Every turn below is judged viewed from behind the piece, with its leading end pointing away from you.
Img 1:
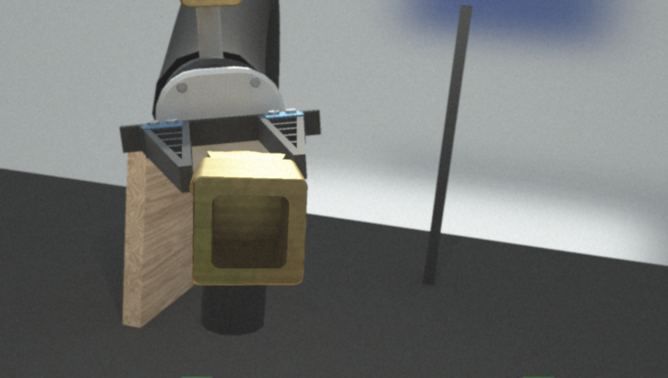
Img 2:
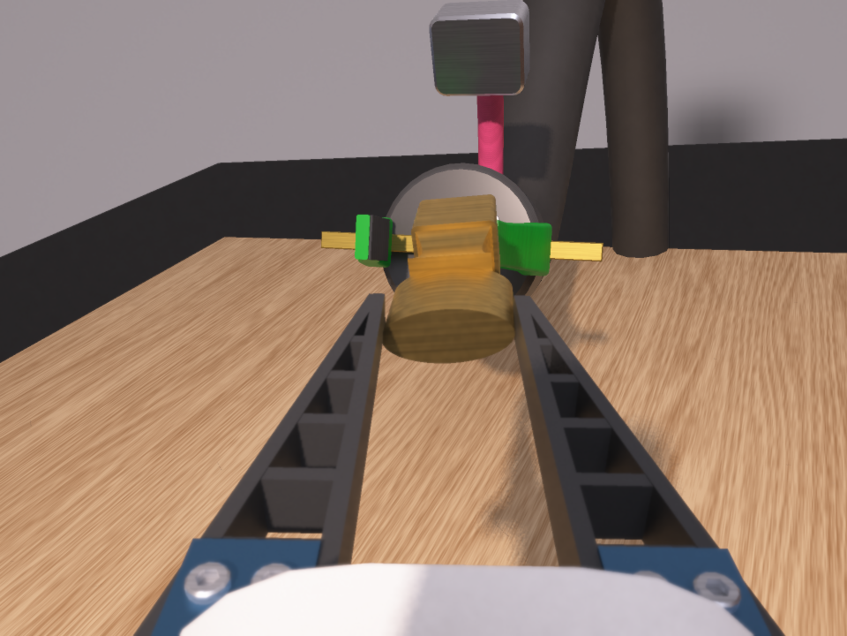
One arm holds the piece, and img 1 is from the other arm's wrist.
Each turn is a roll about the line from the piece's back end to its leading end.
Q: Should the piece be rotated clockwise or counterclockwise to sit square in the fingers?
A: Clockwise

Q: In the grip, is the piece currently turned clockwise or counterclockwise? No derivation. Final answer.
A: Counterclockwise

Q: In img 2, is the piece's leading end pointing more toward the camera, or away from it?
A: Away
